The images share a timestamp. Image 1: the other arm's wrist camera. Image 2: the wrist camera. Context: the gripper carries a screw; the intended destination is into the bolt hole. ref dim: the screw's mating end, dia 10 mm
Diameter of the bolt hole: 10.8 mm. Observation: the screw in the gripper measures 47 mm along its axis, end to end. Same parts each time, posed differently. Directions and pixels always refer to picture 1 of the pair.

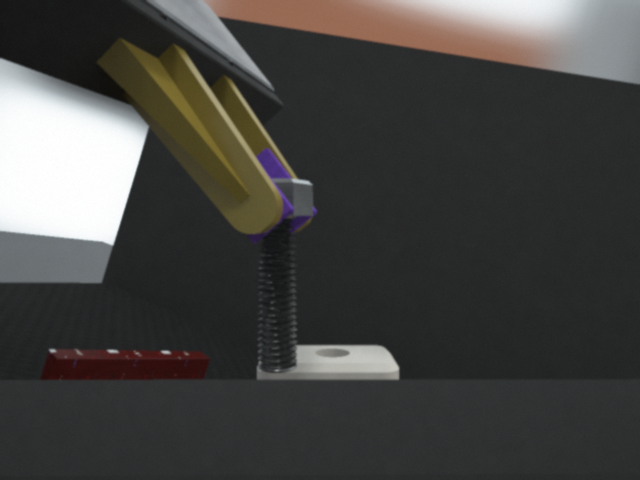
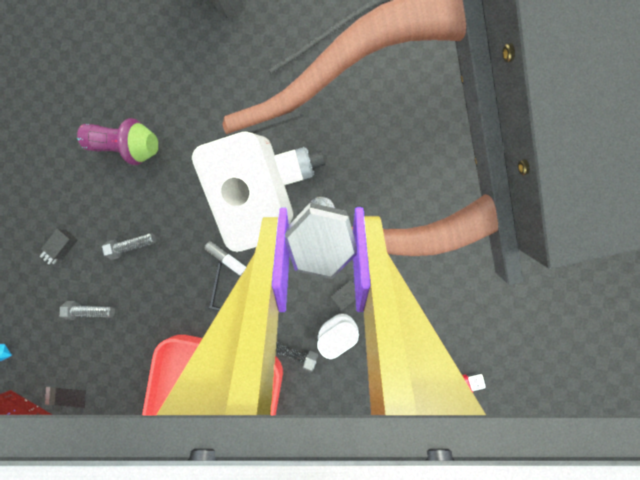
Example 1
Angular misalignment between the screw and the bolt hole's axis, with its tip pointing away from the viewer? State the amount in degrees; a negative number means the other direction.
0
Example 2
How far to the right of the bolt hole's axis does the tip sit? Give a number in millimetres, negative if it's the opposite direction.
-15.1
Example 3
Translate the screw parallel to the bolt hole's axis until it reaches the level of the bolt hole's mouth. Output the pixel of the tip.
(277, 381)
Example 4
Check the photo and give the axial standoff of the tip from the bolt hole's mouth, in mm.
3.4

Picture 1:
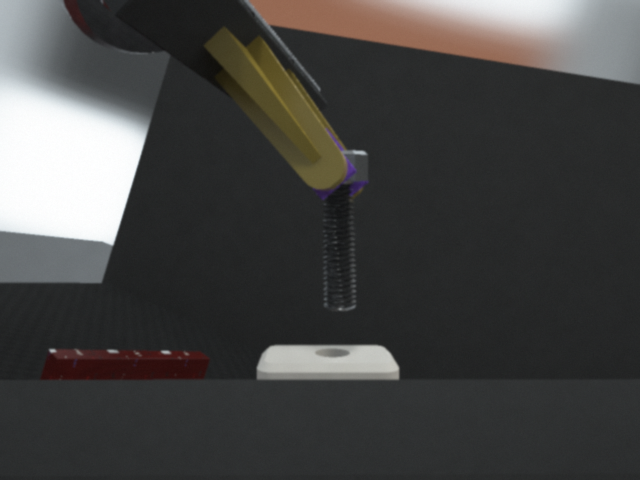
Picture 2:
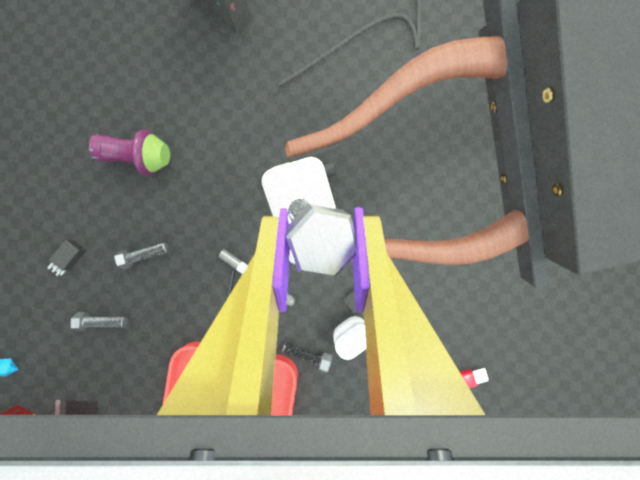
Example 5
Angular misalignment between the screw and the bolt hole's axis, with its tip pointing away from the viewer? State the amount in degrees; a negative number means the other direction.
6
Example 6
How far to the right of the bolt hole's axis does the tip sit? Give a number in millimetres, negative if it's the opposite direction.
2.3
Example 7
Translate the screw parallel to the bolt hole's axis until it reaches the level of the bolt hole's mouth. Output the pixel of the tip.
(339, 353)
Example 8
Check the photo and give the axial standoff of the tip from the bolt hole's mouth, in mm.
14.3

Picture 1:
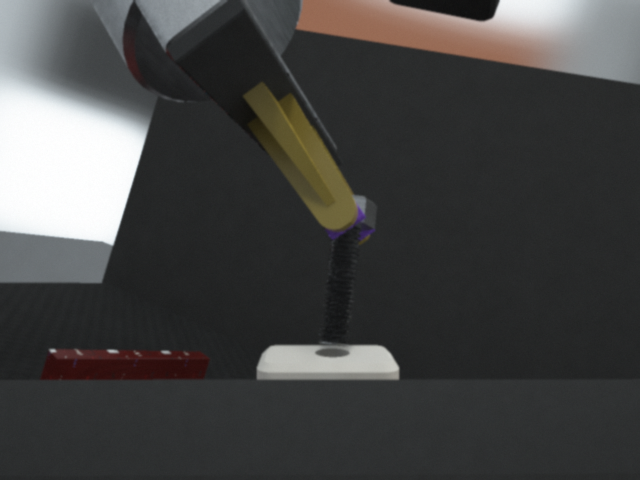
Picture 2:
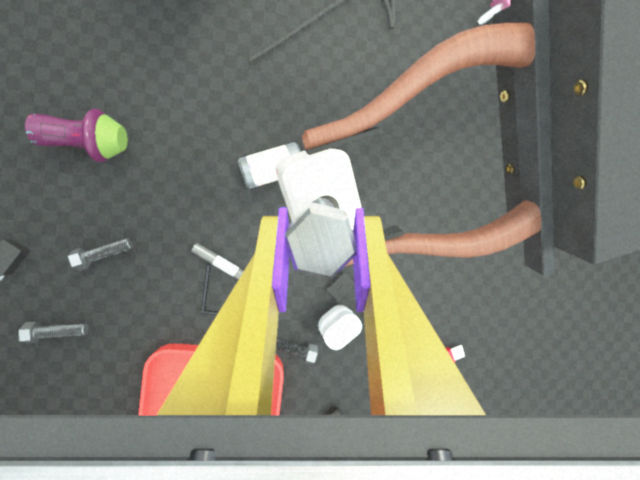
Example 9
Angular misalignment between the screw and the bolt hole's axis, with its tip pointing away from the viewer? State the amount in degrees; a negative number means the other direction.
-12
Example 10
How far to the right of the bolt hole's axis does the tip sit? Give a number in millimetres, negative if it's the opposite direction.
0.4
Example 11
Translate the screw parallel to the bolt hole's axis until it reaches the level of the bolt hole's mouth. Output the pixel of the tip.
(333, 351)
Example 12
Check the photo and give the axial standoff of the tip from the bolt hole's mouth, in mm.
2.0

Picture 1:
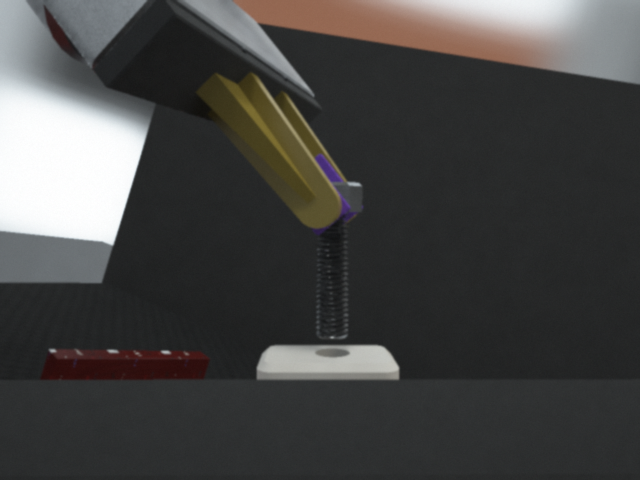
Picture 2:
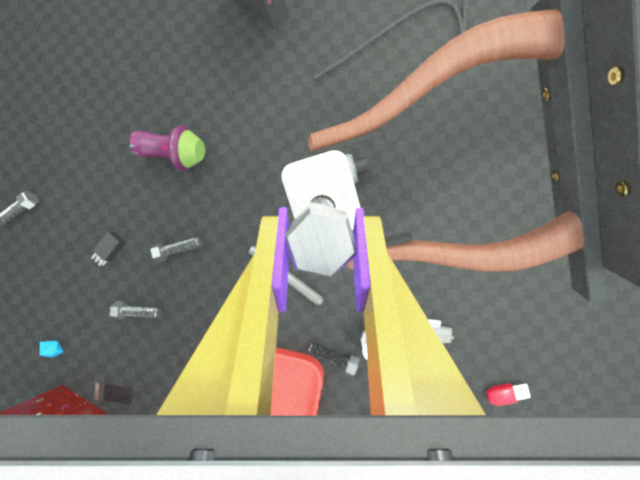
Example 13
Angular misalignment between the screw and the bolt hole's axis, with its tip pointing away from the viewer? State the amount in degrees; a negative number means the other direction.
3
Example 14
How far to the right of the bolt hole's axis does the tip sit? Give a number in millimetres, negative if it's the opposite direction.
-0.1
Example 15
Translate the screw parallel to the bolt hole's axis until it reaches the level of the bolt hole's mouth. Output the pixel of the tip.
(332, 352)
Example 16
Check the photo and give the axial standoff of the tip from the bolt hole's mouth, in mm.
5.2

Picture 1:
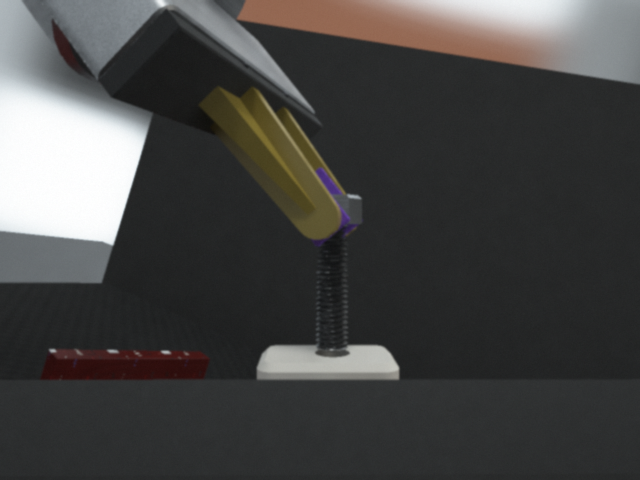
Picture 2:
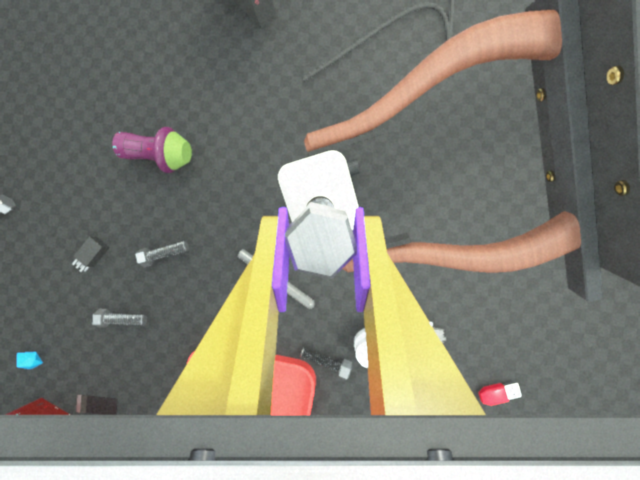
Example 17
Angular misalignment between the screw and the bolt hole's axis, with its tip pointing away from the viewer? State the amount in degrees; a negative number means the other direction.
0
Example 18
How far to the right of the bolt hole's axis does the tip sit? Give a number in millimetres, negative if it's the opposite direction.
-0.2
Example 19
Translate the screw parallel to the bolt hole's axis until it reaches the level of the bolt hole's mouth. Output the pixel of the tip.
(331, 353)
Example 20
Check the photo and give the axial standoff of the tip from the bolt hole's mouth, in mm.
1.5
